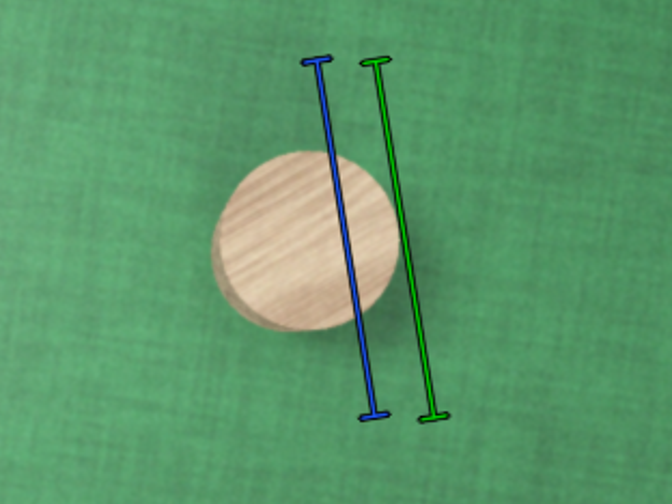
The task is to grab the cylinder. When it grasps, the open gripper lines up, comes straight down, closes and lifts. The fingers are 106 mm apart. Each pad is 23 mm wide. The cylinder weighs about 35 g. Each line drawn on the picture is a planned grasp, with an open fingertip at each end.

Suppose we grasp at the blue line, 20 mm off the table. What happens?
It's held firmly, and lifts cleanly.
